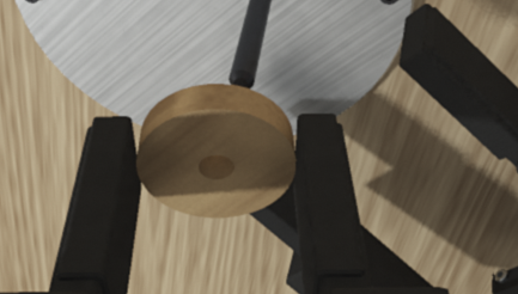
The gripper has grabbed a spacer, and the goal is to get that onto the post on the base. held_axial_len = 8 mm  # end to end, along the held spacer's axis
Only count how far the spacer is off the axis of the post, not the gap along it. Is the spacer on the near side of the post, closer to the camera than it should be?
No
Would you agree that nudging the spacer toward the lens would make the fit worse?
No
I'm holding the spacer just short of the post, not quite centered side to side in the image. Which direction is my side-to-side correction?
Rightward.
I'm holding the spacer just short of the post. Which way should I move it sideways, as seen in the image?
Right.
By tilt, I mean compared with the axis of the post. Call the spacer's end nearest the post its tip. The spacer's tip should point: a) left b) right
b
